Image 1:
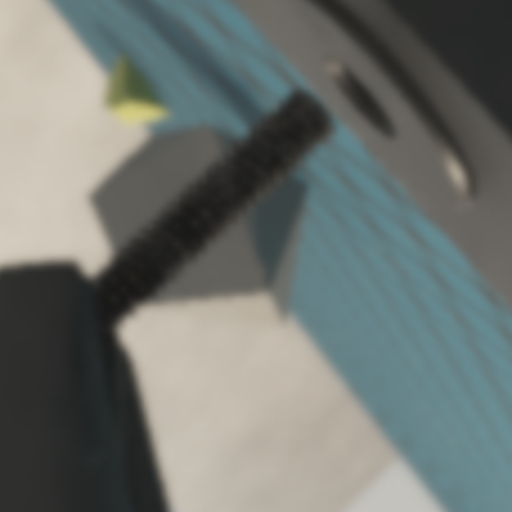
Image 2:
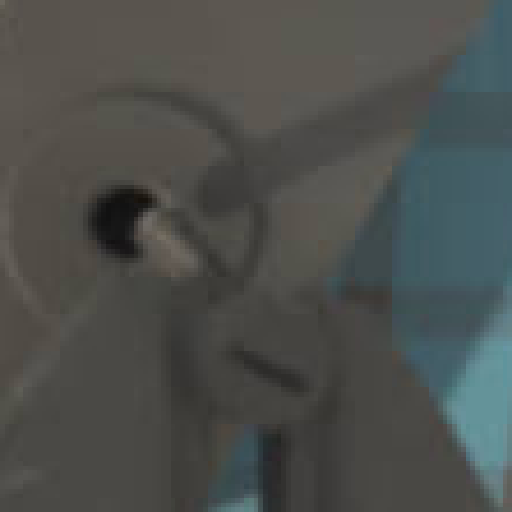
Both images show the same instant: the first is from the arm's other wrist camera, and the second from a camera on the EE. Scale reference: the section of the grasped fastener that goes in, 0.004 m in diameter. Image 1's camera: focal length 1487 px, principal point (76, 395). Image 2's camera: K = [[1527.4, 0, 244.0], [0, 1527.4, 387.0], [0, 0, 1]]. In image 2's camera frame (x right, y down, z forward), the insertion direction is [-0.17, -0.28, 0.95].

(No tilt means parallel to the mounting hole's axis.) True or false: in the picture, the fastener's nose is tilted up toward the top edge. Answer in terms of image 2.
True

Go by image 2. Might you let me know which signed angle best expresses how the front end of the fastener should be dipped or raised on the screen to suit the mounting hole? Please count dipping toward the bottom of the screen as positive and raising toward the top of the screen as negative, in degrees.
+5.5°

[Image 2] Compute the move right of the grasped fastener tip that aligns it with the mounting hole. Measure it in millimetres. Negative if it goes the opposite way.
-2

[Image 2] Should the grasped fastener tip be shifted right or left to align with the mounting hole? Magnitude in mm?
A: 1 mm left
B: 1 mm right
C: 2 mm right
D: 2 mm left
D

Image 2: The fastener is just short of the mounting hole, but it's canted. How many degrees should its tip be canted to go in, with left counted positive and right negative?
-5.1°

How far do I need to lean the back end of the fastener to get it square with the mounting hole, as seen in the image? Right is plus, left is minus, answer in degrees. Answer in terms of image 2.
-5.1°
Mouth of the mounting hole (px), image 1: (360, 97)
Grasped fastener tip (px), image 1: (315, 110)
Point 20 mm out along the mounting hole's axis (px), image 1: (118, 307)
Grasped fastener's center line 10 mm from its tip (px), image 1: (197, 218)
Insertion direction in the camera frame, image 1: [0.75, -0.65, -0.07]
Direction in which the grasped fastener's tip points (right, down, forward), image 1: [0.74, -0.67, 0.06]
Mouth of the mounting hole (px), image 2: (131, 224)
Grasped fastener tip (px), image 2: (162, 231)
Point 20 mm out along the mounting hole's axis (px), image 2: (163, 284)
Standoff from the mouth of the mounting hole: 3 mm
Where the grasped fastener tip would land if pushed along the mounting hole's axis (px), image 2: (158, 223)
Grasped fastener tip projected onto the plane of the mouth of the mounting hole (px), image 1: (351, 79)

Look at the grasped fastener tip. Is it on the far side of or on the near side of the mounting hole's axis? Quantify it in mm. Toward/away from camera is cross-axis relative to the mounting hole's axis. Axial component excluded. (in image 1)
2 mm to the near side

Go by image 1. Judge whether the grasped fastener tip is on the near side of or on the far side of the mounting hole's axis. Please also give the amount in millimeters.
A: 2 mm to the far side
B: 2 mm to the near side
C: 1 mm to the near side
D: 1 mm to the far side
B

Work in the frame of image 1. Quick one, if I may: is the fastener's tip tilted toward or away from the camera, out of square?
Away

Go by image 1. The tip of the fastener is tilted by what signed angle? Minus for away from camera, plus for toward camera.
-7.4°
